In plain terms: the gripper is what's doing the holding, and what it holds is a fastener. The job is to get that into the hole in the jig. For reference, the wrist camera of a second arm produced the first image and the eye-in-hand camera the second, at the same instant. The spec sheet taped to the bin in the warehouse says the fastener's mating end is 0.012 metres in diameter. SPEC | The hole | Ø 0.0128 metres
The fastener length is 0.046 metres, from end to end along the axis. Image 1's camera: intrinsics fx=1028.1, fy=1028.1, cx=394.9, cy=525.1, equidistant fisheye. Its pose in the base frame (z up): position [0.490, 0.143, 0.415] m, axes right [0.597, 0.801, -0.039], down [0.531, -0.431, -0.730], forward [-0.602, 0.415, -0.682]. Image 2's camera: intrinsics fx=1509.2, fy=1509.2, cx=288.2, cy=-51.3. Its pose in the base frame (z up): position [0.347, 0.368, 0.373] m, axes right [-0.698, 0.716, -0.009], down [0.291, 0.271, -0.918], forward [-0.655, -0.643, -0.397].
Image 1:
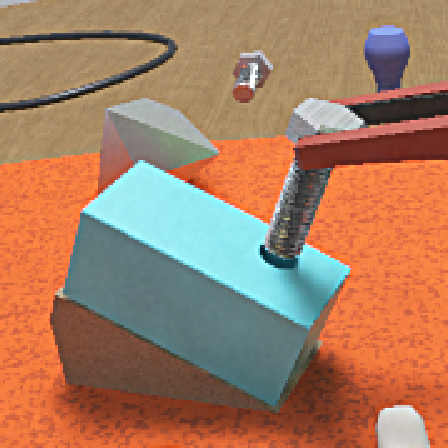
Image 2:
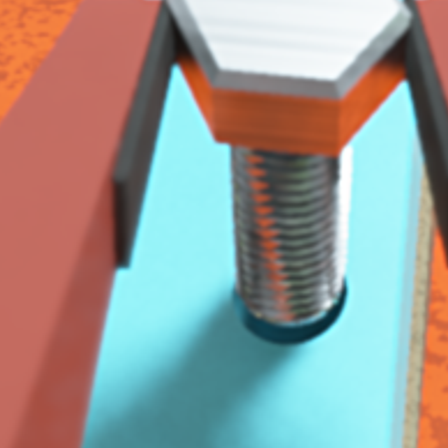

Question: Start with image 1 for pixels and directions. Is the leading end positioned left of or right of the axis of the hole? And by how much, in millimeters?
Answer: 0.0 mm

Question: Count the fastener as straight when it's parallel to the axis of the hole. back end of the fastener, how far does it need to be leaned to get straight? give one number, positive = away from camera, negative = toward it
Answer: -4.0°
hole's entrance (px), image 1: (279, 255)
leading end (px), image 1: (282, 248)
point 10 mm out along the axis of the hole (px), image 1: (290, 229)
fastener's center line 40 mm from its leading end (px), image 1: (325, 132)
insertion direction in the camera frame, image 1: [-0.38, 0.58, 0.72]
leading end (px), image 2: (288, 279)
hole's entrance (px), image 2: (290, 291)
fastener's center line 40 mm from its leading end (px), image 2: (289, 42)
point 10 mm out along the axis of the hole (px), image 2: (283, 245)
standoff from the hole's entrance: 2.8 mm
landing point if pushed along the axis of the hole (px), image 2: (290, 291)
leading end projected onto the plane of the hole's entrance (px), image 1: (279, 255)

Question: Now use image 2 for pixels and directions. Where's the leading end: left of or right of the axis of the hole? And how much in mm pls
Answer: right, 0.1 mm
